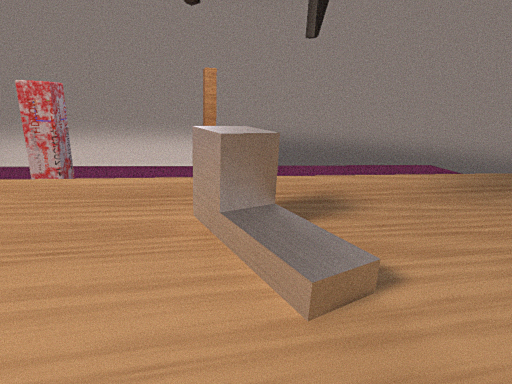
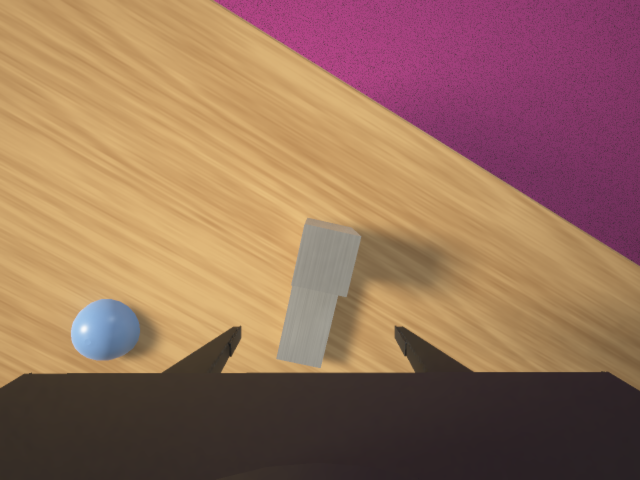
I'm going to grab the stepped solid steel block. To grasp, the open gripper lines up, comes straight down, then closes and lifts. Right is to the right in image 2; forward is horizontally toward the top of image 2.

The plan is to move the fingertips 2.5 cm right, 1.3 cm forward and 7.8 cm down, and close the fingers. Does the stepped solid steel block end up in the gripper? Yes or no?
No

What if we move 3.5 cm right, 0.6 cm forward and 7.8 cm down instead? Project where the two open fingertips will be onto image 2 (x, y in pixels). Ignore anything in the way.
(314, 279) and (417, 278)

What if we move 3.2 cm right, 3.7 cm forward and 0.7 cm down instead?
(307, 254) and (458, 254)
